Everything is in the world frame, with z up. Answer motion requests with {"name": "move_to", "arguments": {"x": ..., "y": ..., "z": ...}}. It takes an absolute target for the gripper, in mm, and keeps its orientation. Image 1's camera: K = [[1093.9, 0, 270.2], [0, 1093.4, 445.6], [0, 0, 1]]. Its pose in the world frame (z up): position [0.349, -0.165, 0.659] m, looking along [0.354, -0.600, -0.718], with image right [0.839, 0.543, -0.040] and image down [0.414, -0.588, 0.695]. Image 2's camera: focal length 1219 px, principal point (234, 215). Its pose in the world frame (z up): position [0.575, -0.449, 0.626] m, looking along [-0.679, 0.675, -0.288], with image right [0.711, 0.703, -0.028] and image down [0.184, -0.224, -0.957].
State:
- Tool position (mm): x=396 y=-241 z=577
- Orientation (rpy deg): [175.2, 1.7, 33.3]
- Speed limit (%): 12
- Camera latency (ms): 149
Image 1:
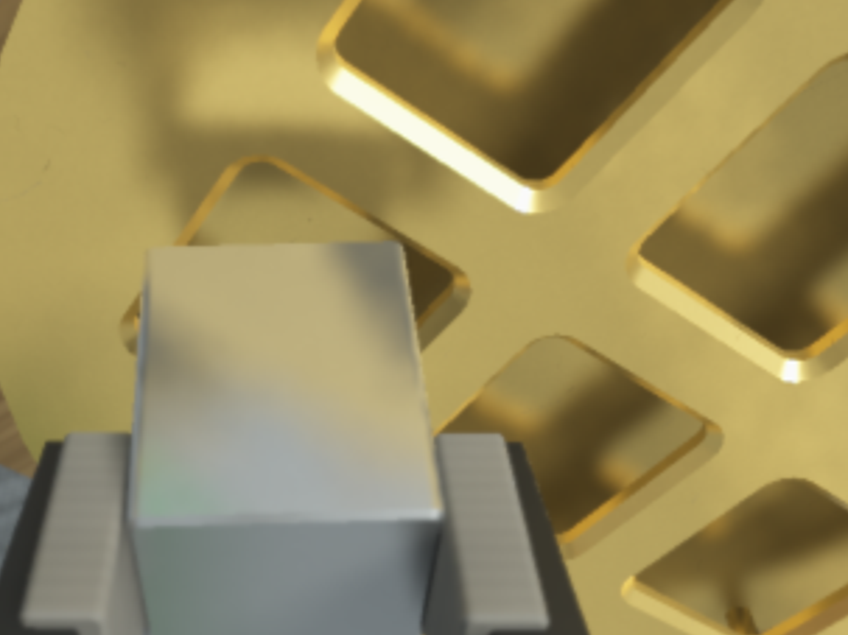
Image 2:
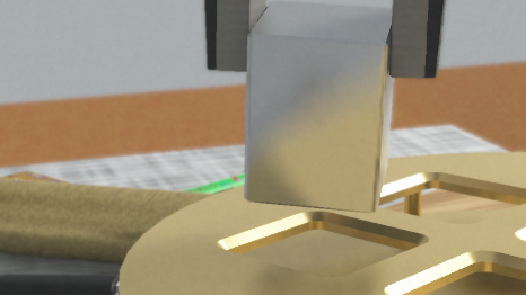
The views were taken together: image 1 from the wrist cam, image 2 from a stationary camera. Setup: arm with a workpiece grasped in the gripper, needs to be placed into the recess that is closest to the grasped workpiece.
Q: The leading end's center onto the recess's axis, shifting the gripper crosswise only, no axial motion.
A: {"name": "move_to", "arguments": {"x": 401, "y": -245, "z": 577}}
